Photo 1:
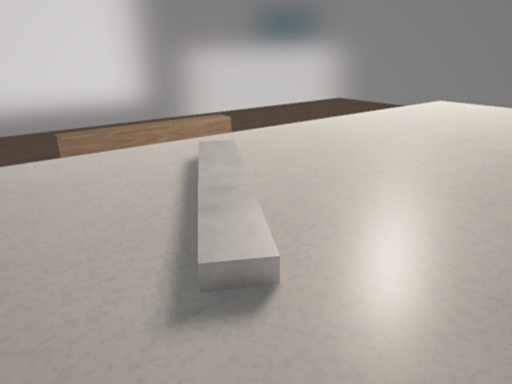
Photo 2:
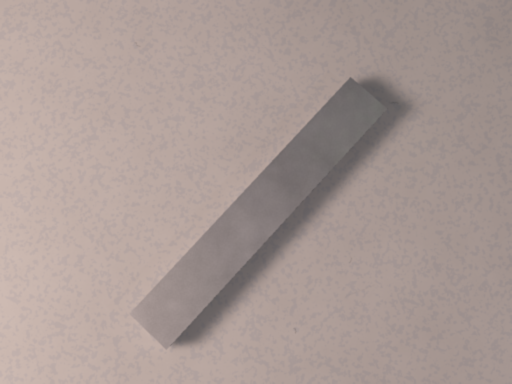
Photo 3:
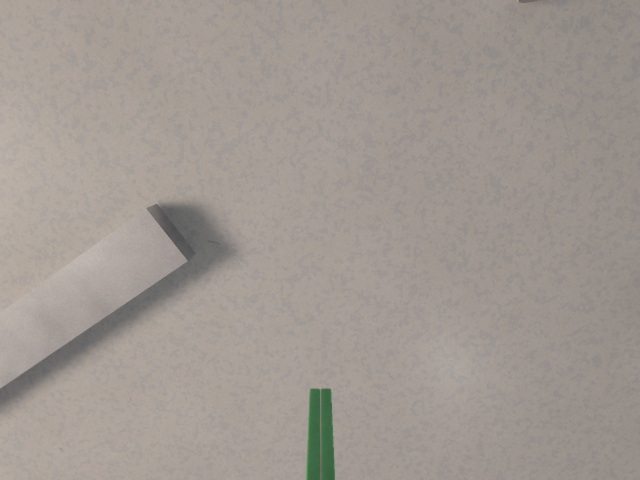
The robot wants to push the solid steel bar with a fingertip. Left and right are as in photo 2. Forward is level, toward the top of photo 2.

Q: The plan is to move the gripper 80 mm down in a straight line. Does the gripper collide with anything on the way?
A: No
